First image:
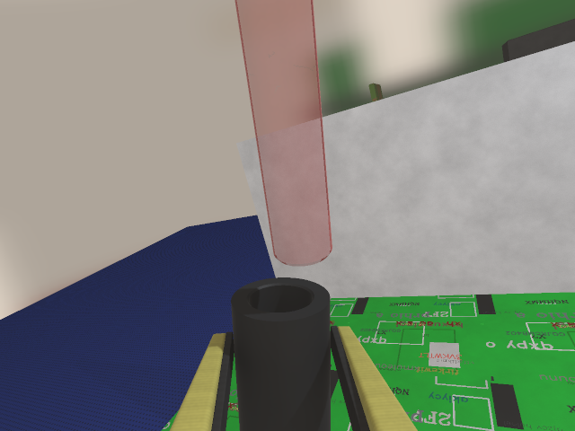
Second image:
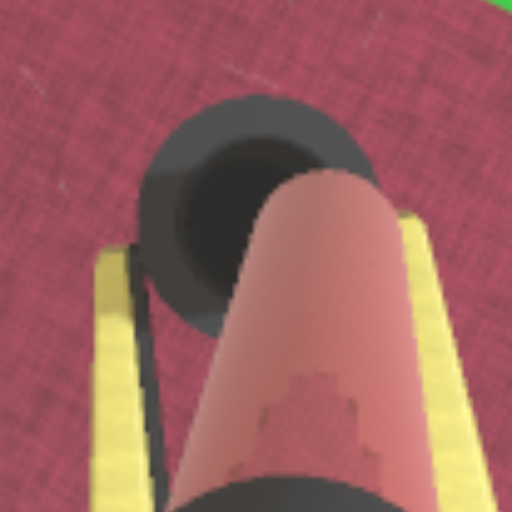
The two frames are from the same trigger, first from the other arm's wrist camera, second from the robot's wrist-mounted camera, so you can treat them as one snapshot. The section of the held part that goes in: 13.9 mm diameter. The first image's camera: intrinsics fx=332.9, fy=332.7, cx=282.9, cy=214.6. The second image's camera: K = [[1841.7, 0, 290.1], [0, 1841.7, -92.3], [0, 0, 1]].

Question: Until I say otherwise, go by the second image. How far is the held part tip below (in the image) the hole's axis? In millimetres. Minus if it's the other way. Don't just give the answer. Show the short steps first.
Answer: Leading end at (327, 243), hole at (260, 219)
Gap along the axis ≈ 12.1 mm
Pushed straight in, it lands at (320, 242)
Its miss has a component of 22.9 px toward the bottom of the picture
Scale that way ≈ 10.23 px/mm
Offset = 22.9 / 10.23 = 2.2 mm
Answer: 2.2
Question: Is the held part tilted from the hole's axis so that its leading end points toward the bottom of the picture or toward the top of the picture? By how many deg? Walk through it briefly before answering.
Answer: Leading end at (327, 243)
50 mm back along its center line: (315, 386)
If it were straight, that would be at (377, 245)
The difference has a component of 140.7 px toward the bottom of the picture
At about 15.55 px/mm, that's 140.7 / 15.55 = 9.0 mm
Its tail end leans asin(9.0 / 50) = 10° that way, so its leading end points toward the top of the picture
Answer: Up, 10 degrees
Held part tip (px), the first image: (303, 252)
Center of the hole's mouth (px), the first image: (280, 296)
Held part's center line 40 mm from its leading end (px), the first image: (281, 69)
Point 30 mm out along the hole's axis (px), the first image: (276, 176)
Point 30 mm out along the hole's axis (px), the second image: (270, 216)
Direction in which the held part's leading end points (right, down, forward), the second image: [0.04, -0.01, 1.00]
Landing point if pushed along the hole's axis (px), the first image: (304, 300)
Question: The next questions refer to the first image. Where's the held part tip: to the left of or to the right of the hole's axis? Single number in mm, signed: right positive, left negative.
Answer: 5.8
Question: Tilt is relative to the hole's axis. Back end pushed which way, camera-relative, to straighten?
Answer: Away from the camera.
